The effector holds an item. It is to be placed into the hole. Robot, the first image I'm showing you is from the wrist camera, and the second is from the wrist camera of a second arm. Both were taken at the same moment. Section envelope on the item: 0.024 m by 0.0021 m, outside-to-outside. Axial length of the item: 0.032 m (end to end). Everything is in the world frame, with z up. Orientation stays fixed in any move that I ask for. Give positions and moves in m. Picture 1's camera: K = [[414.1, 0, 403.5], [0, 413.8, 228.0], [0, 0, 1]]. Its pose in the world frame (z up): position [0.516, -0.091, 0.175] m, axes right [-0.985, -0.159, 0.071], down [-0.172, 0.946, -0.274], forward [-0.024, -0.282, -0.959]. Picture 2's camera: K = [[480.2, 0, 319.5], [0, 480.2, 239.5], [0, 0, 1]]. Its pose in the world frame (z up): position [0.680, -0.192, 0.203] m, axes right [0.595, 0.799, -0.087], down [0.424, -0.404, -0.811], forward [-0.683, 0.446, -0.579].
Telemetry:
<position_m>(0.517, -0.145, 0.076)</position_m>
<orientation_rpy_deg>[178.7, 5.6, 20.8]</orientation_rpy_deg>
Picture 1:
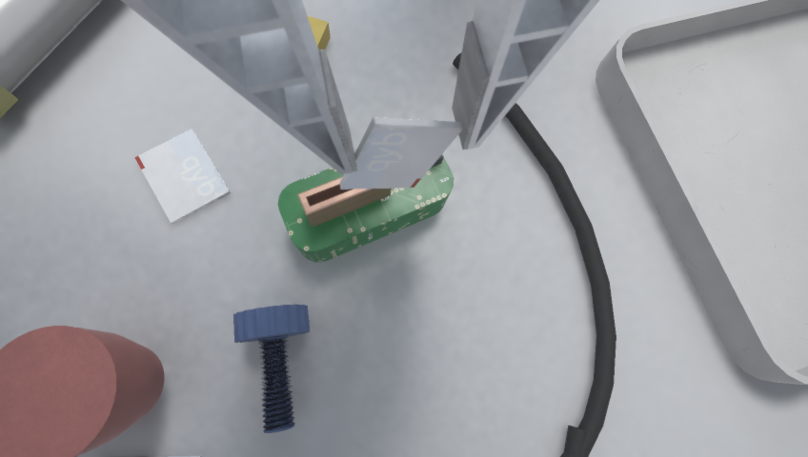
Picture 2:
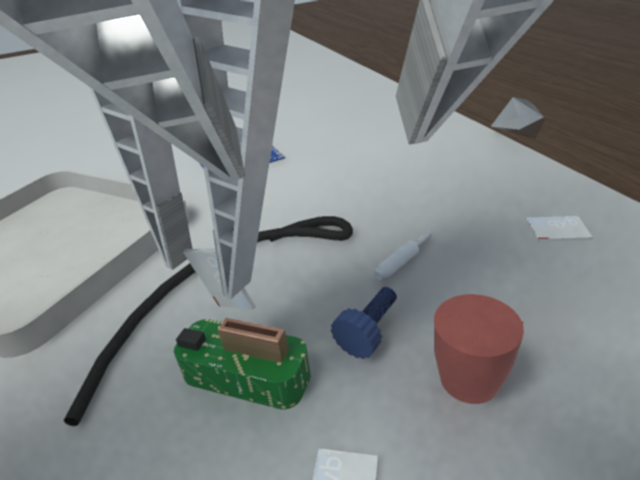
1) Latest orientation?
[178.7, 5.6, 20.8]
